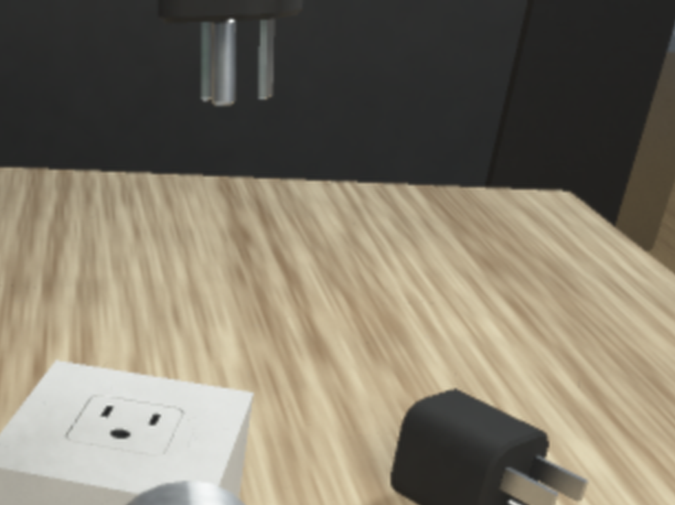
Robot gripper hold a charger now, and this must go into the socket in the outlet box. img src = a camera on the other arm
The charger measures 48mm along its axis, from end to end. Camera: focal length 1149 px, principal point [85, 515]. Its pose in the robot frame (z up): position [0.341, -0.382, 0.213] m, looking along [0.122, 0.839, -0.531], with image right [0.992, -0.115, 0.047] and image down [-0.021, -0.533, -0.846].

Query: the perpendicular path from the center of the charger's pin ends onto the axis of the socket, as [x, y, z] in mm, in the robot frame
[-16.1, 8.4, 0.0]
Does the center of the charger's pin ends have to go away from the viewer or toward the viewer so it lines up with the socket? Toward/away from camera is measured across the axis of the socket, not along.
away
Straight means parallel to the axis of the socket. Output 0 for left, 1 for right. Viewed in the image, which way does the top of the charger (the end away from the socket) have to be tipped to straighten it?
1
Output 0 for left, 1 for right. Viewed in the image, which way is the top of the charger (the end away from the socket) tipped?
0
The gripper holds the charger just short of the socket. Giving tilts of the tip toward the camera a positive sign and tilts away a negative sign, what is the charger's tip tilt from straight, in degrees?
+7°
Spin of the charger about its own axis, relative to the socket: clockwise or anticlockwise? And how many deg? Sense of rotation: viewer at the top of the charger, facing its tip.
6° clockwise
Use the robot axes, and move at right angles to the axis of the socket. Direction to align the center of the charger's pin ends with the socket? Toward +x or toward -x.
-x
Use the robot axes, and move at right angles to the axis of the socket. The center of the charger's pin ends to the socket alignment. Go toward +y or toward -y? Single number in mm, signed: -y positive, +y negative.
-8.4
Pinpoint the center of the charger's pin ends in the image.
[230, 101]
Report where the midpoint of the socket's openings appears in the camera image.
[125, 423]
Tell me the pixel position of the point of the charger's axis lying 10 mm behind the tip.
[231, 50]
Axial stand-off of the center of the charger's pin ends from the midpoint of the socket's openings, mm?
82.0 mm
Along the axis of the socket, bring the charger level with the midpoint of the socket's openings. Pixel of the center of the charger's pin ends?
[193, 438]
